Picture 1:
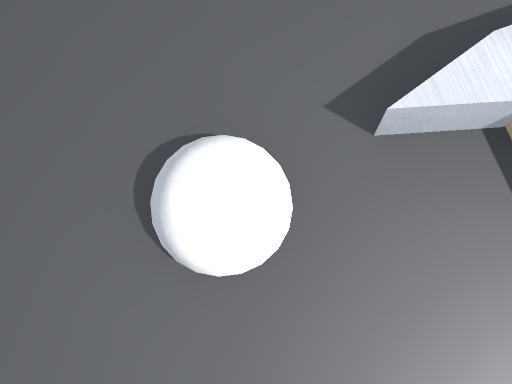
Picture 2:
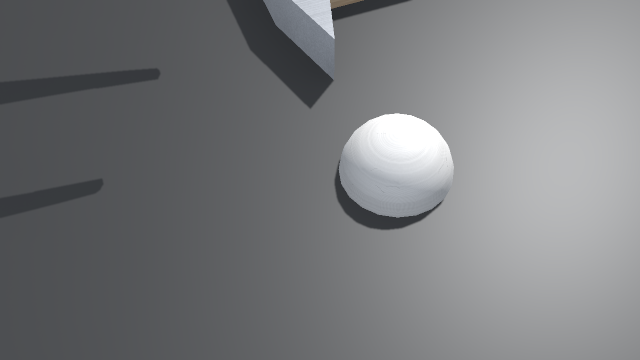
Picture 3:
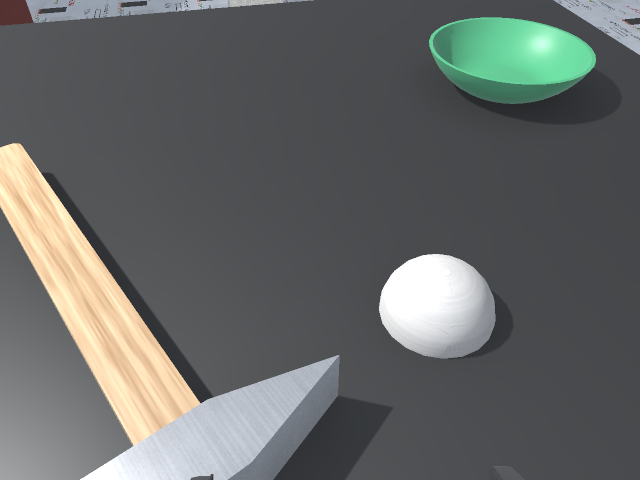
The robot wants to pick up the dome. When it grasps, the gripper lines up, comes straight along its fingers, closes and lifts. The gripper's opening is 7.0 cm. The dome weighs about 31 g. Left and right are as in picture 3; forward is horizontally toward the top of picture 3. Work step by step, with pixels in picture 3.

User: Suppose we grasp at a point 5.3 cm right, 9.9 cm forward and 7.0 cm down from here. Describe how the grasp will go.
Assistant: Open fingertips: (374, 335) and (519, 331)
Their height above the table: 0.9 cm
Way in: clear.
The fingers overlap it by 0.7 cm from their tips.
They meet a corner or a slope.
That's too steep for friction to hold.
Answer: It slips out as the fingers close.
